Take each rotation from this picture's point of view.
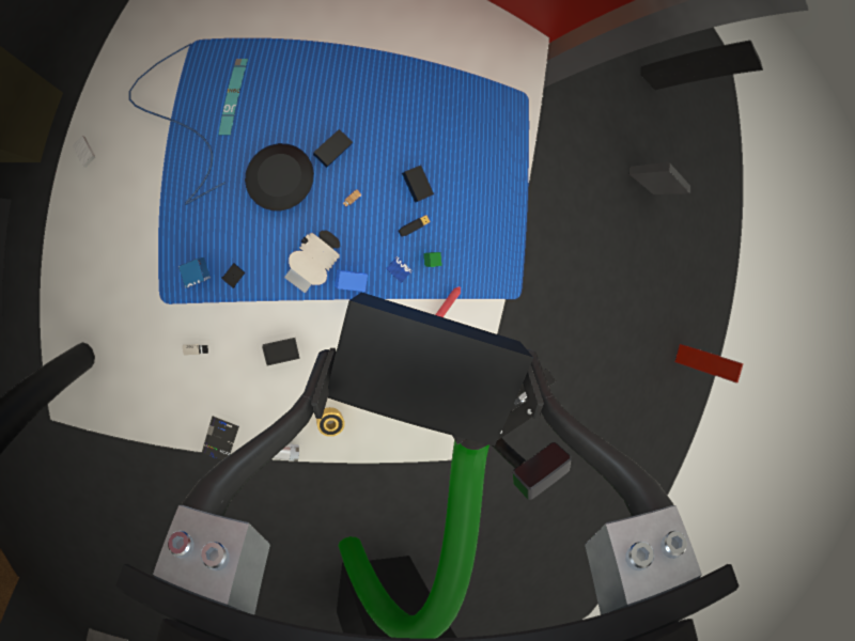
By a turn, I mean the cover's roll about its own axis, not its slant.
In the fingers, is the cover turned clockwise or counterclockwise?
Clockwise
